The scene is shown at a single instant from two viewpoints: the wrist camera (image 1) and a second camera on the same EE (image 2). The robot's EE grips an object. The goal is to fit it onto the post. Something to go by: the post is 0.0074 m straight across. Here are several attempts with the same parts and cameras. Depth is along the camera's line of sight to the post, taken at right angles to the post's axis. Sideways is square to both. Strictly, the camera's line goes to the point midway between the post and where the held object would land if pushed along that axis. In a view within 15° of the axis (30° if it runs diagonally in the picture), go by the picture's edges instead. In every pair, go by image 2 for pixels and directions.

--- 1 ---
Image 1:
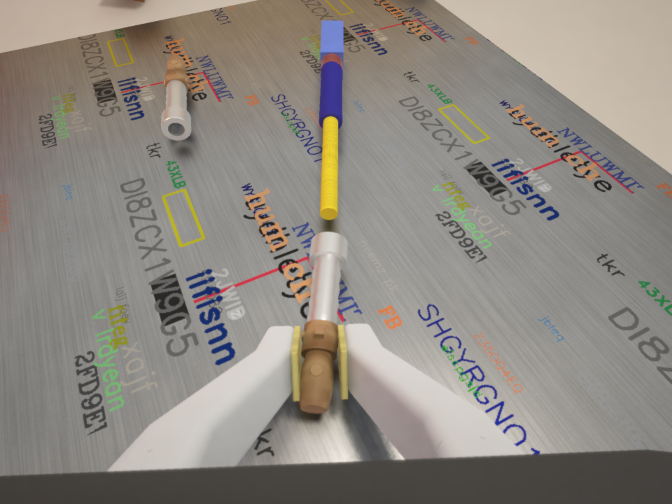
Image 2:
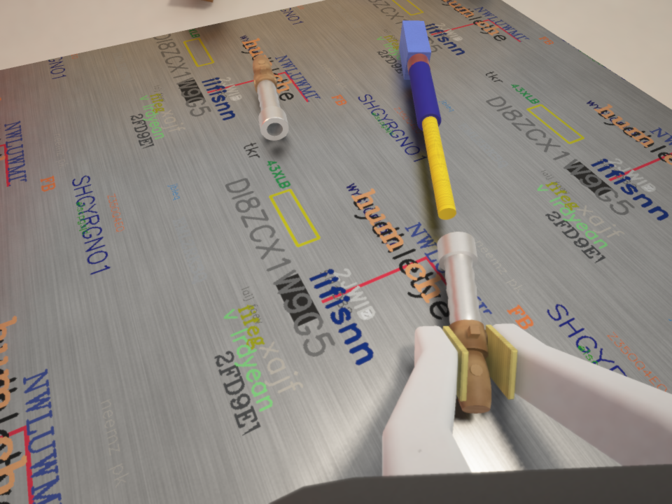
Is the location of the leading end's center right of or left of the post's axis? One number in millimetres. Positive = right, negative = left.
1.1
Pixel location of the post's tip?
[447, 214]

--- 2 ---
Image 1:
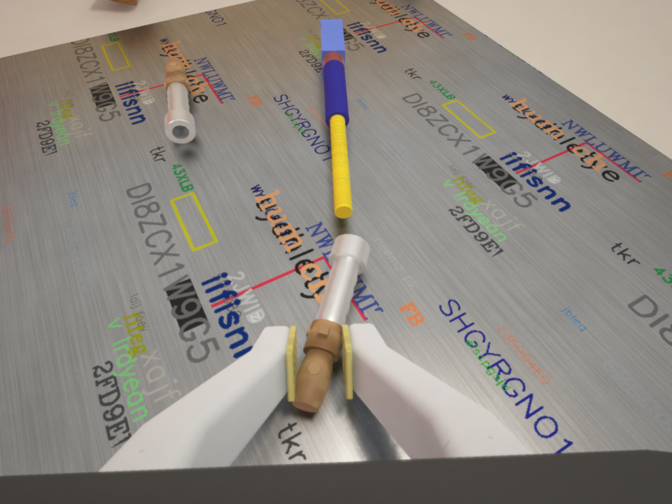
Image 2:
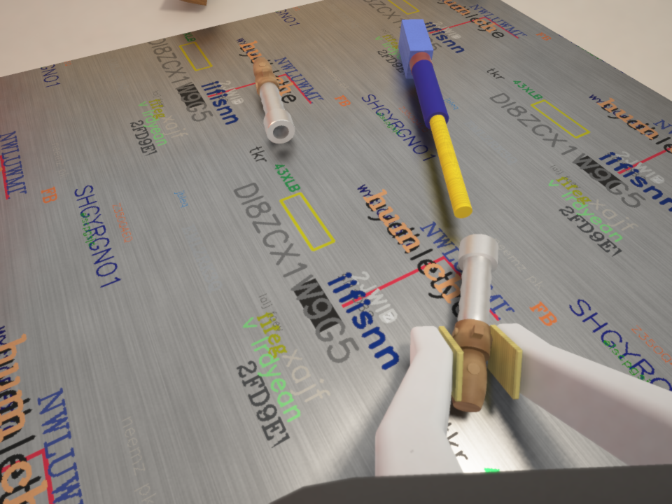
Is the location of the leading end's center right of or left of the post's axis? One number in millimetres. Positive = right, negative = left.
2.1
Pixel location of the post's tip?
[463, 212]

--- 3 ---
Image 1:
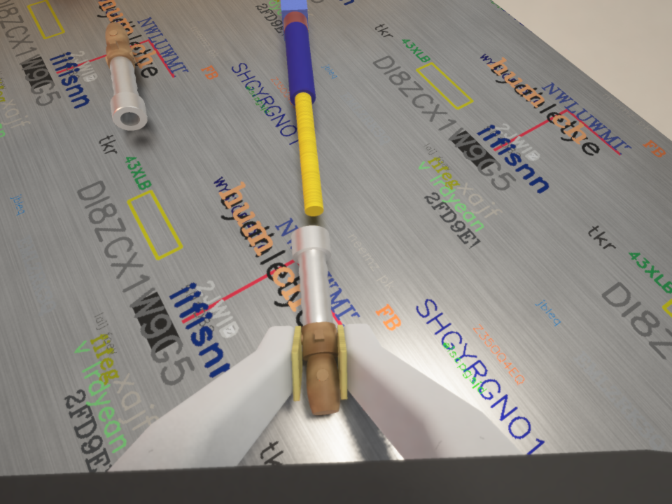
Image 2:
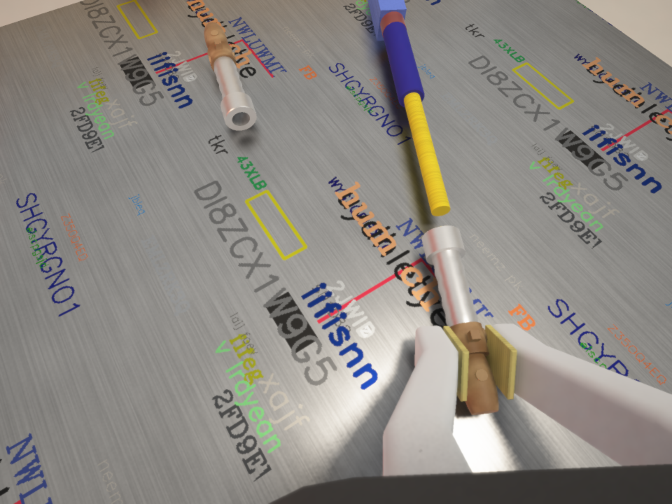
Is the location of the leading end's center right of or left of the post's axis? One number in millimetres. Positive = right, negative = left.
-2.4
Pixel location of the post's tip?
[441, 211]

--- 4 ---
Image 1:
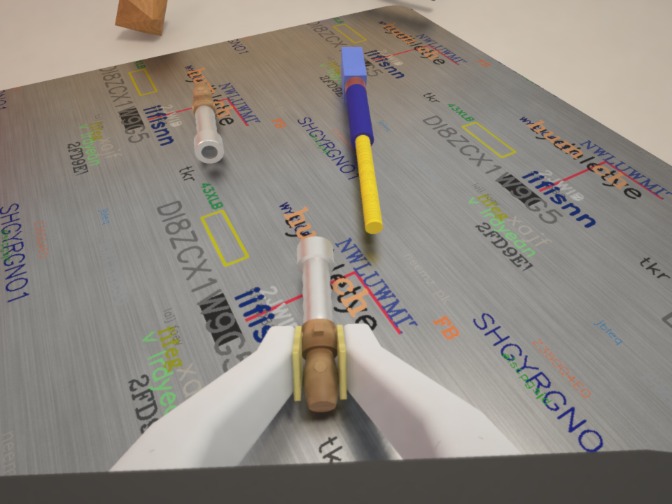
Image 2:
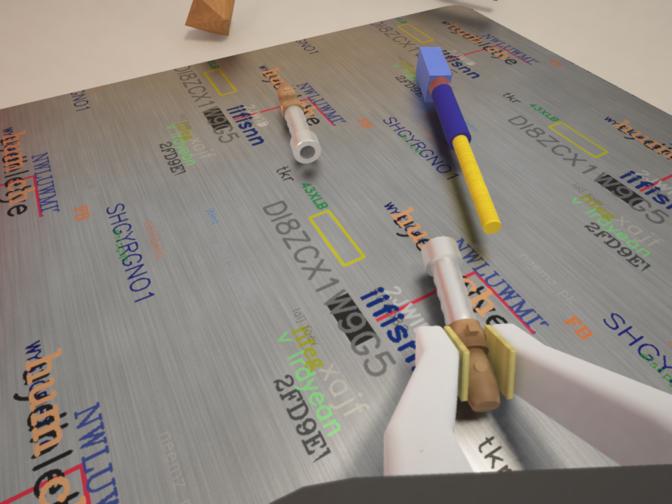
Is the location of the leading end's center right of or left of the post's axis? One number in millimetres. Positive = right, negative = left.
-22.3
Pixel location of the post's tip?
[492, 227]

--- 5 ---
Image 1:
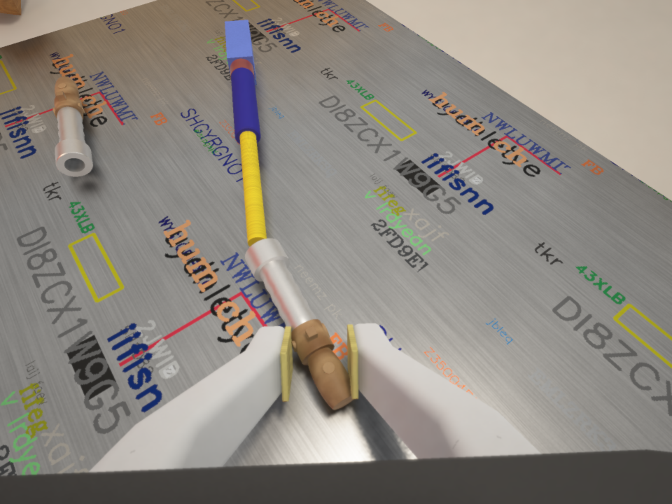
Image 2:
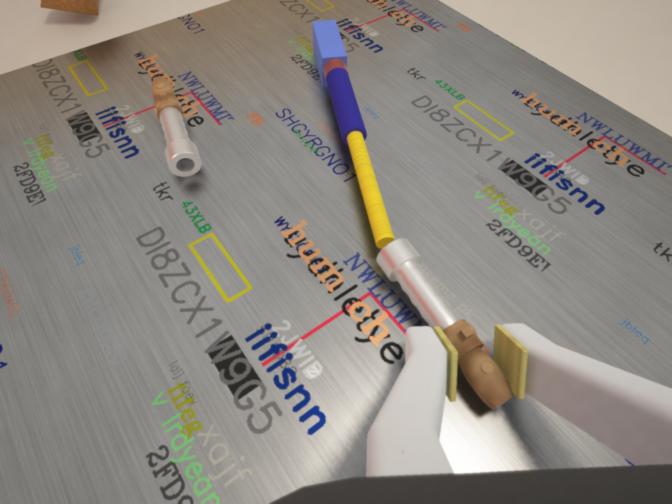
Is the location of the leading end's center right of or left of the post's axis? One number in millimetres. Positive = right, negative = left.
1.6
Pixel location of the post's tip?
[385, 242]

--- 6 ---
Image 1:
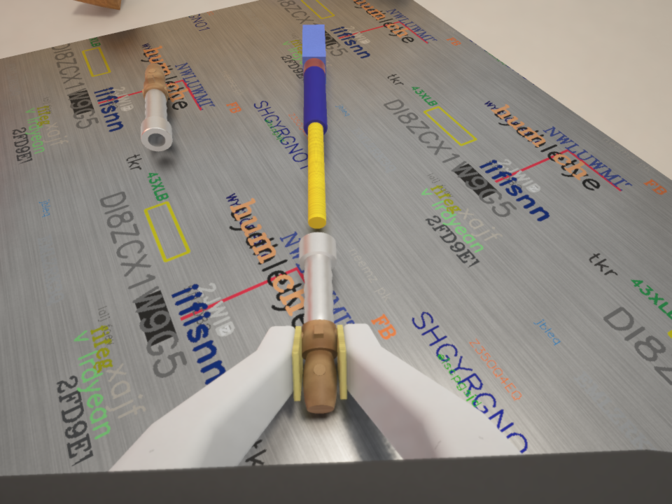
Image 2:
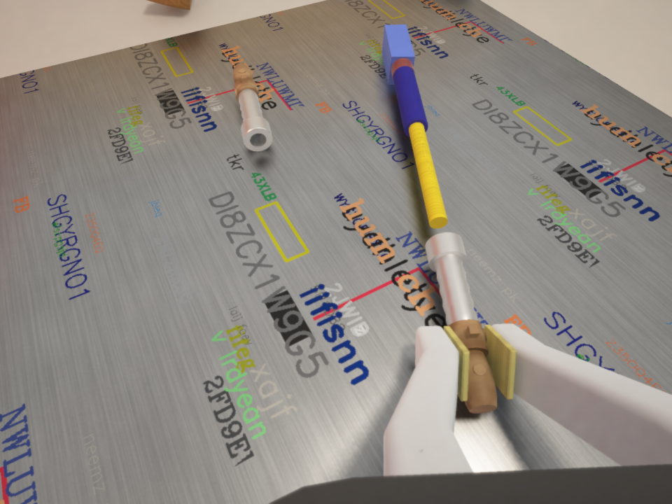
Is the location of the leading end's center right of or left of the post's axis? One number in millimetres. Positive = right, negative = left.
0.0
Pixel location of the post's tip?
[438, 222]
